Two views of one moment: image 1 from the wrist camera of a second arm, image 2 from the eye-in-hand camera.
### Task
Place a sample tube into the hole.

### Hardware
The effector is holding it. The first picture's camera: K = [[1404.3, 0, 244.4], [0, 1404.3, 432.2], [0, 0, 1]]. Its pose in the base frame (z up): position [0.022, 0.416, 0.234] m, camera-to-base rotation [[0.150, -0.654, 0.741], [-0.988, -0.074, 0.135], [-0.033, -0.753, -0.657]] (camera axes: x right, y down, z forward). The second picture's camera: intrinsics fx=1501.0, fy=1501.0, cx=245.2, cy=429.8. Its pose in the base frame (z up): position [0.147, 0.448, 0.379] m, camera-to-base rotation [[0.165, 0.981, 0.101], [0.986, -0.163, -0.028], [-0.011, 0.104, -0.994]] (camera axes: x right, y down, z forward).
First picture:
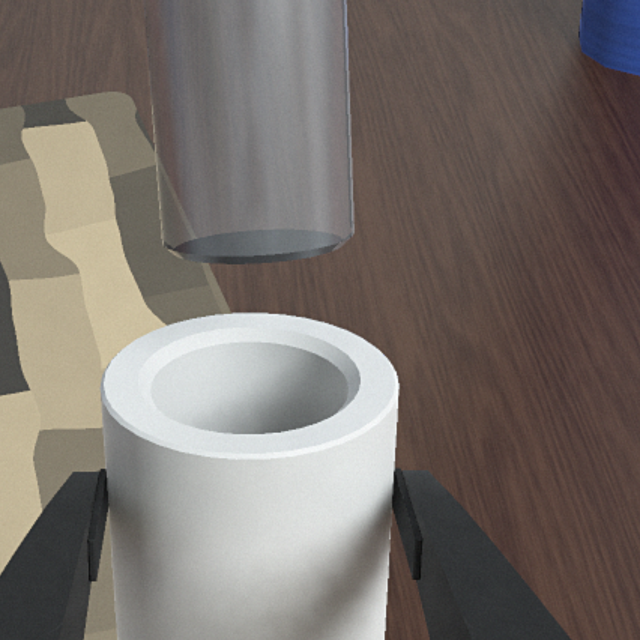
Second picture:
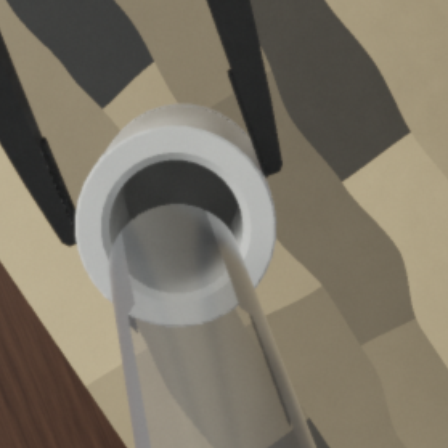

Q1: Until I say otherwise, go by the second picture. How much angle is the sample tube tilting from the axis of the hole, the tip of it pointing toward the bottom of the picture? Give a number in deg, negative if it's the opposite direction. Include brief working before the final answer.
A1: Tip at [174, 265]
50 mm back along its center line: [213, 411]
If it were straight, that would be at [163, 338]
The difference has a component of 75.7 px toward the bottom of the picture
At about 8.11 px/mm, that's 75.7 / 8.11 = 9.3 mm
Its back end leans asin(9.3 / 50) = 11° that way, so its tip points toward the top of the picture
Final answer: -11
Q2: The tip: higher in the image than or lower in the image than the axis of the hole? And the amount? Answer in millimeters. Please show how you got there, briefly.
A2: Tip at [174, 265], hole at [175, 228]
Gap along the axis ≈ 13.8 mm
Pushed straight in, it lands at [176, 251]
Its miss has a component of 22.4 px toward the bottom of the picture
Scale that way ≈ 6.27 px/mm
Offset = 22.4 / 6.27 = 3.6 mm
Final answer: 3.6 mm lower
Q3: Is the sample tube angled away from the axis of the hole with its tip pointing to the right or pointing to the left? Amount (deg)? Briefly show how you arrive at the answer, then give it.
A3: Tip at [174, 265]
50 mm back along its center line: [213, 411]
If it were straight, that would be at [163, 338]
The difference has a component of 49.0 px to the right
At about 8.35 px/mm, that's 49.0 / 8.35 = 5.9 mm
Its back end leans asin(5.9 / 50) = 7° that way, so its tip points to the left
Final answer: 7° left
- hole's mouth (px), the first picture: [249, 377]
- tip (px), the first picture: [258, 245]
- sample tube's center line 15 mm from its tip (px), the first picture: [250, 99]
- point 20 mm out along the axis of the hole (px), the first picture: [248, 201]
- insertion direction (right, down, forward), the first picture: [0.01, 0.86, 0.52]
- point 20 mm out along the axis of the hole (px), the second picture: [172, 248]
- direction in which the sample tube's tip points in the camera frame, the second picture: [-0.14, -0.45, 0.88]
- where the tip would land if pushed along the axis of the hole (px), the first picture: [258, 362]
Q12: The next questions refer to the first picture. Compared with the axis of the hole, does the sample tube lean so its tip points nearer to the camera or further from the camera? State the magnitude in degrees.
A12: 12° nearer
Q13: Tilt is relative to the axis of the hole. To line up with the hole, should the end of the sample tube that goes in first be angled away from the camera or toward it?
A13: away
